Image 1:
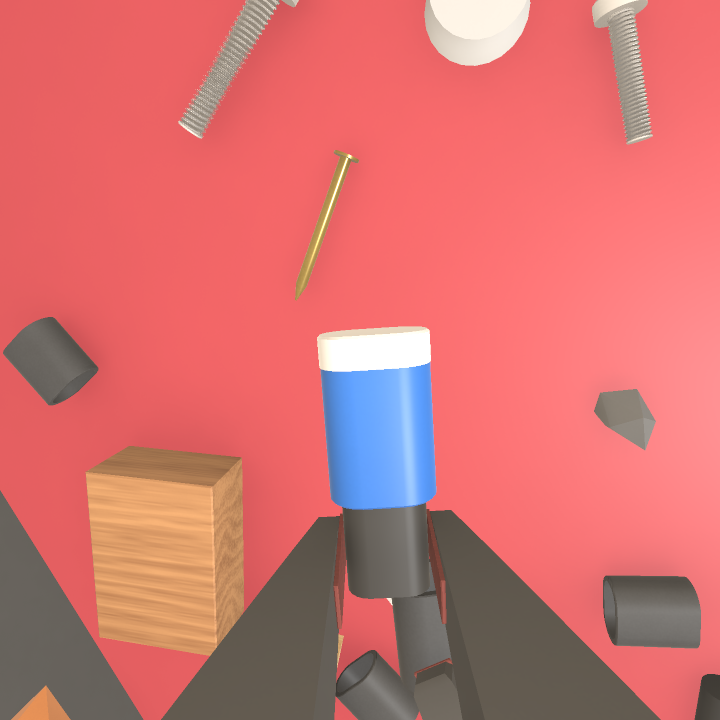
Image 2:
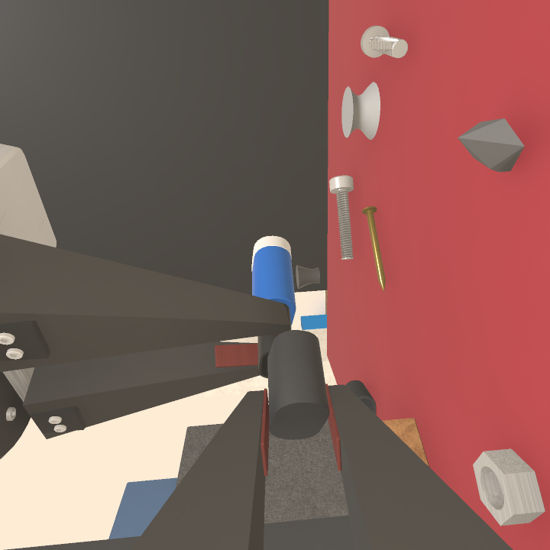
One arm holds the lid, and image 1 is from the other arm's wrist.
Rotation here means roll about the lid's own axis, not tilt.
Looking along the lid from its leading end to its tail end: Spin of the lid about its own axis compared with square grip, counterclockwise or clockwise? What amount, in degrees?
16° counterclockwise

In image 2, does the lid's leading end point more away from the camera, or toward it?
away
